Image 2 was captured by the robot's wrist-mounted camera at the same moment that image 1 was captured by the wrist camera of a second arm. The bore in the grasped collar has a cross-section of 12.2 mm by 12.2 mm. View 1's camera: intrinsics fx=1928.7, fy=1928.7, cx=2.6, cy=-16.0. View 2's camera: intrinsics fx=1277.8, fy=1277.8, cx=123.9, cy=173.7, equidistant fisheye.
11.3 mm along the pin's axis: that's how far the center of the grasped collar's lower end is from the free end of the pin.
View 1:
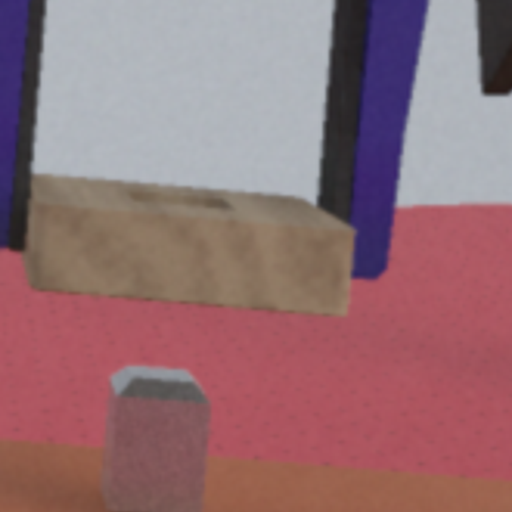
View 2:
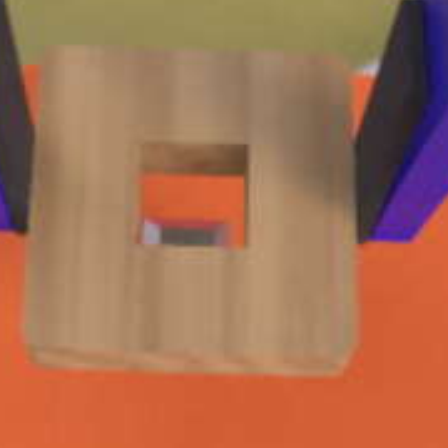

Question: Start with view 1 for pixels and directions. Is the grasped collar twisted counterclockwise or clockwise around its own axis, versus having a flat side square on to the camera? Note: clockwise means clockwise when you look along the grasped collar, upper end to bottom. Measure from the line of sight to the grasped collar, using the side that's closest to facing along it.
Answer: Counterclockwise
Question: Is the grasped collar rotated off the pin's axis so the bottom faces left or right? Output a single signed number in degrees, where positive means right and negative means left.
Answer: 0
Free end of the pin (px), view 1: [160, 373]
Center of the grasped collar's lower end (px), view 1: [171, 280]
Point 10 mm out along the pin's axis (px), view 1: [168, 290]
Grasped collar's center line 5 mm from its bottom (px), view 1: [175, 238]
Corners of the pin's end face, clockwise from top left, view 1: [128, 365], [186, 370], [194, 382], [134, 377]
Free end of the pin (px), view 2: [186, 255]
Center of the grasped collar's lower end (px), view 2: [191, 224]
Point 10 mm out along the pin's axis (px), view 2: [188, 227]
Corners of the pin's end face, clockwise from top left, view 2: [159, 227], [215, 229], [214, 283], [157, 281]
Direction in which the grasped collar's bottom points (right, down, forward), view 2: [0.02, 0.38, 0.92]
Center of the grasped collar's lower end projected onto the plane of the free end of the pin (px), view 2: [189, 255]
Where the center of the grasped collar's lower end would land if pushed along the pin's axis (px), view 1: [163, 373]
